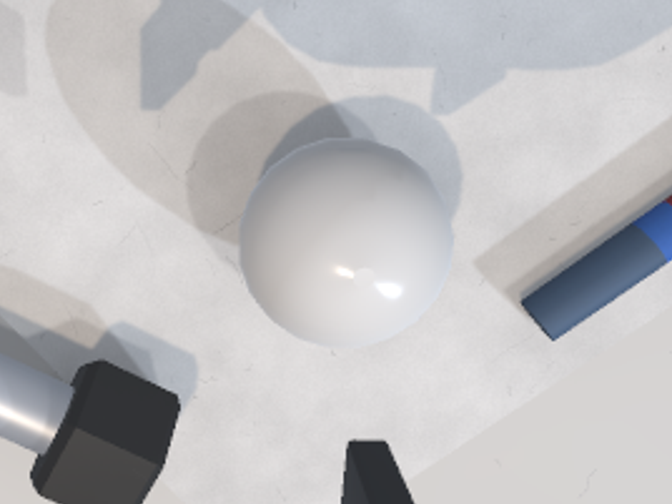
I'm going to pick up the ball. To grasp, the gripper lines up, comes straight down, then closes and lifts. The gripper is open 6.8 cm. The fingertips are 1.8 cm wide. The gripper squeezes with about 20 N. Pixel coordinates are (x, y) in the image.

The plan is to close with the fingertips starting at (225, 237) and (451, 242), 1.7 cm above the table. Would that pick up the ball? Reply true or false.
true
